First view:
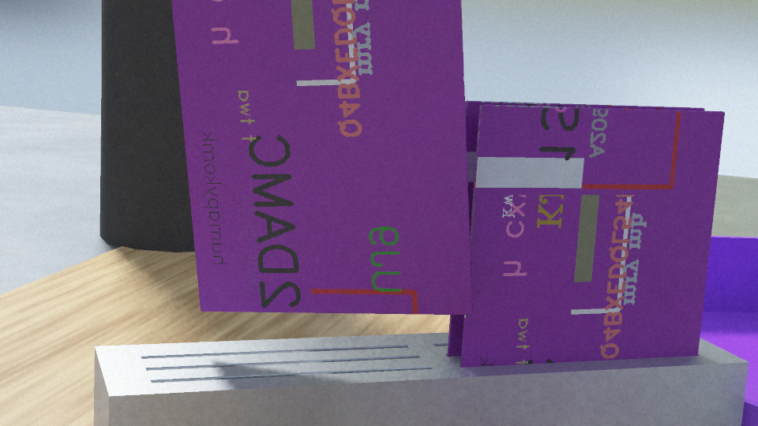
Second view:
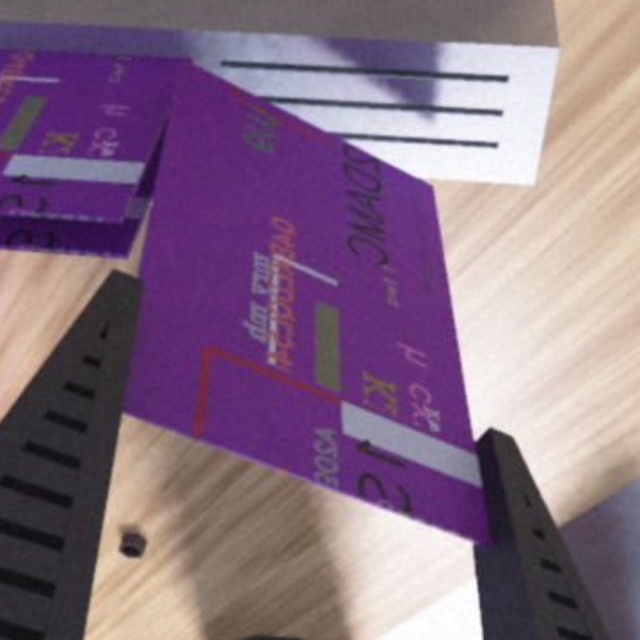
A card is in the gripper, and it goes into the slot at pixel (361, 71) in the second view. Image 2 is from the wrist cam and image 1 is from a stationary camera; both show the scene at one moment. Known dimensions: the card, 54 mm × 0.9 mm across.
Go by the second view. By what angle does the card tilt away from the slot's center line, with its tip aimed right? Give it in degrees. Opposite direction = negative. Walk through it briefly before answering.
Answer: Tip at (312, 126)
50 mm back along its center line: (313, 297)
If it were straight, that would be at (273, 299)
The difference has a component of 38.8 px right
At about 6.62 px/mm, that's 38.8 / 6.62 = 5.9 mm
Its back end leans asin(5.9 / 50) = 7° that way, so its tip points left
=> -7

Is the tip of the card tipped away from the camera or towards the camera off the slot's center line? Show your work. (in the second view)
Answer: If it were straight, the card would be seen about 32° from end-on
It's seen about 30° from end-on
Its back end leans 32 - 30 = 2° towards the camera, so its tip points away from the camera
=> Away

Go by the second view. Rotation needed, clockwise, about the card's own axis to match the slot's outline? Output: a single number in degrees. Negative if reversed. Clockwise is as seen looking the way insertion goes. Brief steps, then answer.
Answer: Across its tip, its midline runs from (188, 63) to (426, 183)
Matched to the slot, that would run from (175, 126) to (449, 125)
So it's rolled about 30° clockwise
=> -30

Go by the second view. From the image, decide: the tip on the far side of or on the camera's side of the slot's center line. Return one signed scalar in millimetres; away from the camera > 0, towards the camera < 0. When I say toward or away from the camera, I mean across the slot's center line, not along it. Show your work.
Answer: The second view: tip at (312, 126), slot at (361, 71)
The first view: tip at (333, 312), slot at (298, 374)
Let g be the gap along the axis, d the offset away from the second view's camera, and s the offset to the right in the second view
s ≈ -7.1 mm
In the second view it looks 11.0 mm out along the axis: 0.47 g + 0.88 d + 0.03 s = 11.0
In the first view it looks 12.0 mm out along the axis: 0.95 g + 0.32 d - 0.03 s = 12.0
Solving: g = 9.9 mm, d = 7.5 mm
=> 7.5
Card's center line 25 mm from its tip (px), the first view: (325, 186)
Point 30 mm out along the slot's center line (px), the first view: (305, 217)
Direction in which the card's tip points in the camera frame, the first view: [0.05, 0.97, 0.23]
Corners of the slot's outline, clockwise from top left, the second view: (225, 61), (502, 75), (501, 82), (226, 67)
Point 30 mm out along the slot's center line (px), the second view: (346, 159)
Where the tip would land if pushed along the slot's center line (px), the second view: (318, 99)
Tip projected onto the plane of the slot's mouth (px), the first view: (331, 361)

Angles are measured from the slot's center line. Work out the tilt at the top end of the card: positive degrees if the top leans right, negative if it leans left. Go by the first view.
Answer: -6°

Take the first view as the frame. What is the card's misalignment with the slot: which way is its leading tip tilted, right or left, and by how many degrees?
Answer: Right, 6 degrees
